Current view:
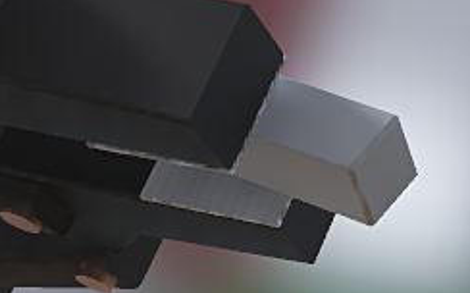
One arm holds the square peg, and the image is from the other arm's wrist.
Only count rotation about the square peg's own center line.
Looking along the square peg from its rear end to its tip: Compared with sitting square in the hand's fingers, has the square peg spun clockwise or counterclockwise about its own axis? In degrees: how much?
counterclockwise, 13°
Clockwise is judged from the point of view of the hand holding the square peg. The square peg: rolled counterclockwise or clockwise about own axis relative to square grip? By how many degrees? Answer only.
counterclockwise, 13°
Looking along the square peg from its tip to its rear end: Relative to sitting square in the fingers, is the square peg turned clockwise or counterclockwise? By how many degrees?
clockwise, 13°
